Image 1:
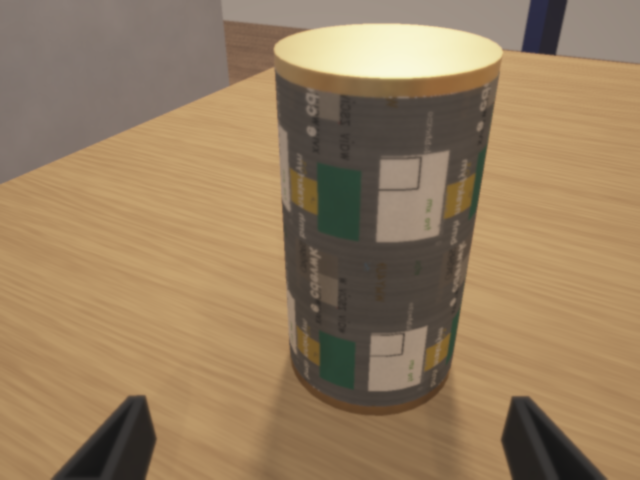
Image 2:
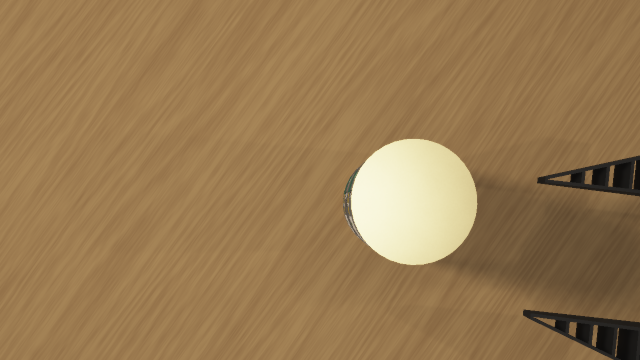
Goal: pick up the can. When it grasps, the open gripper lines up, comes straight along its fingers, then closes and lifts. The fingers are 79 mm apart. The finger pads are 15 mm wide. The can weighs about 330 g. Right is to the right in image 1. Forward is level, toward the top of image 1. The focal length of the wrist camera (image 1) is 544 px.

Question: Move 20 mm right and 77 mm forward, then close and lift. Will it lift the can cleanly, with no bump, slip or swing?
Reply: Yes

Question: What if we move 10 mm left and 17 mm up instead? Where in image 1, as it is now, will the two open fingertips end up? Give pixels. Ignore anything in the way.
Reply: (89, 362) and (472, 363)
